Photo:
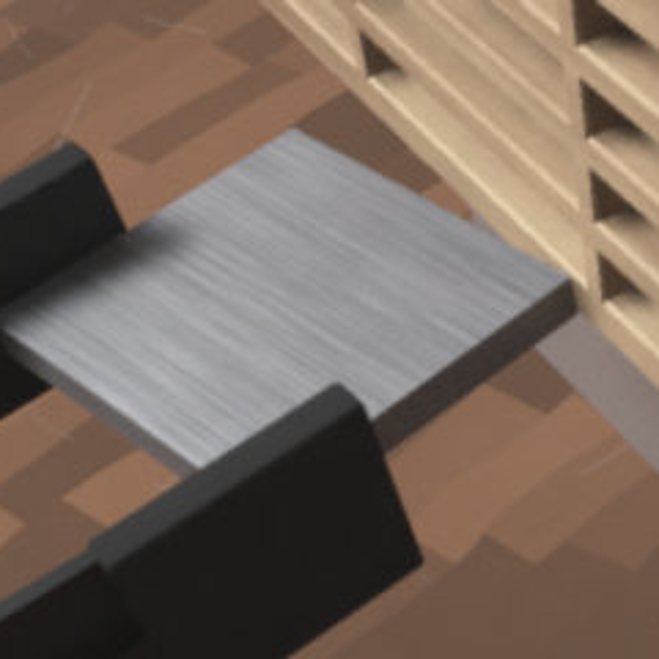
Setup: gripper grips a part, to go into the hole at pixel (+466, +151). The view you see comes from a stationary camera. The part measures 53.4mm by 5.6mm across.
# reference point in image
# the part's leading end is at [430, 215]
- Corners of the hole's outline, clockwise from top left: [360, 32], [579, 236], [584, 283], [368, 78]
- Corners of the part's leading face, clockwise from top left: [294, 126], [571, 276], [579, 313], [305, 162]
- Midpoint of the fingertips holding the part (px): [244, 345]
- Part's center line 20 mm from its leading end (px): [307, 297]
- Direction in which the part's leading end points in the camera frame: [0.69, -0.60, 0.42]
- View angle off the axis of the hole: 70°
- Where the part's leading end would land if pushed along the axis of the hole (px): [470, 198]
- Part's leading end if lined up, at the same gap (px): [424, 168]
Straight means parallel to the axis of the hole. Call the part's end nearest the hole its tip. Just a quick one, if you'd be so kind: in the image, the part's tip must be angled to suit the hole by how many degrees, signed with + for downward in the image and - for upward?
+10°
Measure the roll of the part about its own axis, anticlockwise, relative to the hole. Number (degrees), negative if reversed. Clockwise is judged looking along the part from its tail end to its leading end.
2
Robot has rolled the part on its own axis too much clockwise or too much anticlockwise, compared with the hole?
anticlockwise
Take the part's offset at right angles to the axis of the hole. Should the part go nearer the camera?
Yes
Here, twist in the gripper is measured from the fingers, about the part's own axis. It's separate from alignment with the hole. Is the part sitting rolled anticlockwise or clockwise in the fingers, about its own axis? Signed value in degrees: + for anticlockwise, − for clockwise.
2
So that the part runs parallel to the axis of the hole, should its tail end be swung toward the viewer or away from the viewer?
Away
